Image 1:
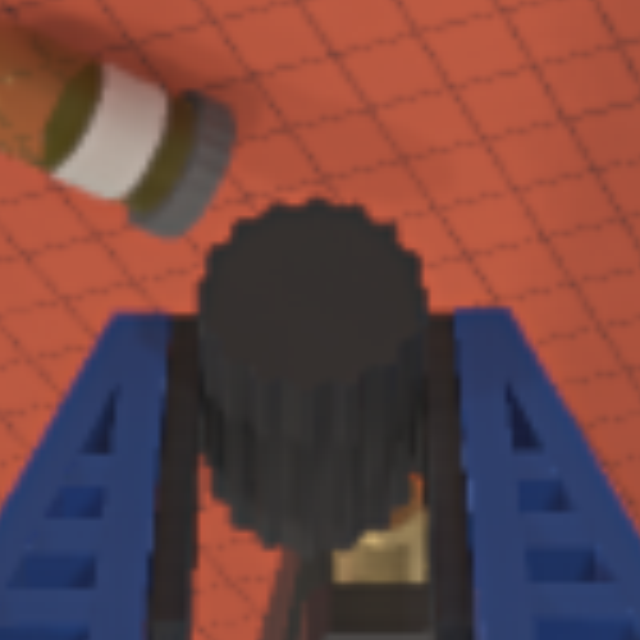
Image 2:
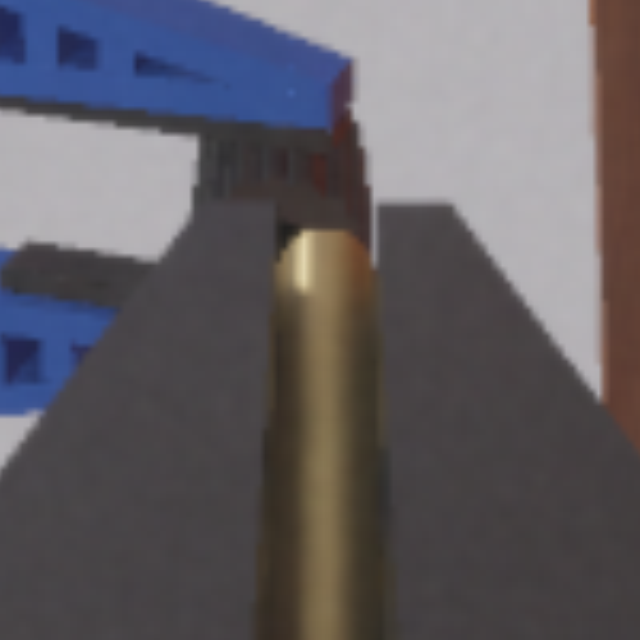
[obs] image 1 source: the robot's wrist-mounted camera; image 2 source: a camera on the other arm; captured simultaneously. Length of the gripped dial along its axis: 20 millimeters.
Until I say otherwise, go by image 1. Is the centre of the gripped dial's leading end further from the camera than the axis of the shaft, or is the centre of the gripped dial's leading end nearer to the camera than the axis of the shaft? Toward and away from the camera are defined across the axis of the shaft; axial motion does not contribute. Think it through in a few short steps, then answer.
Image 1: leading end at (312, 461), shaft at (384, 498)
Image 2: leading end at (278, 262), shaft at (326, 266)
Let g be the gap along the axis, d the offset away from image 1's camera, and s the offset to the right in image 1
s ≈ -5.0 mm
In image 1 it looks 2.2 mm out along the axis: 0.5 g + 0.86 d + 0.02 s = 2.2
In image 2 it looks -3.6 mm across the axis (right is positive): 1.0 d - 0.03 s = -3.6
Solving: g = 11.0 mm, d = -3.8 mm
Answer: nearer
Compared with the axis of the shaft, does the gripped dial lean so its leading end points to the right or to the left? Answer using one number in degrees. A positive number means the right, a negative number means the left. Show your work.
Leading end at (312, 461)
10 mm back along its center line: (312, 378)
If it were straight, that would be at (312, 378)
The difference has a component of 0.0 px to the right
At about 15.89 px/mm, that's 0.0 / 15.89 = 0.0 mm
Its back end leans asin(0.0 / 10) = 0° that way
Answer: 0
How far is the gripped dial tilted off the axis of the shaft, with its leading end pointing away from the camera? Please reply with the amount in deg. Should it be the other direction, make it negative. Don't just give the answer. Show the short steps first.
If it were straight, the gripped dial would be seen about 31° from end-on
It's seen about 31° from end-on
Its back end leans 31 - 31 = 0°
Answer: 0
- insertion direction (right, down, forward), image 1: [-0.04, 0.69, 0.72]
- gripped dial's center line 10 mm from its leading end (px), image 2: (280, 207)
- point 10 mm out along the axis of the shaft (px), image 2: (326, 207)
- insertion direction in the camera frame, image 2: [0.00, 0.43, -0.90]
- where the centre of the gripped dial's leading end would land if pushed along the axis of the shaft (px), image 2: (275, 330)
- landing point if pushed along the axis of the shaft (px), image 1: (312, 546)
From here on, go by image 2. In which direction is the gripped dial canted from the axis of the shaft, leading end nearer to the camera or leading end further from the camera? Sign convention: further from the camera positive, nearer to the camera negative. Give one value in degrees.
0
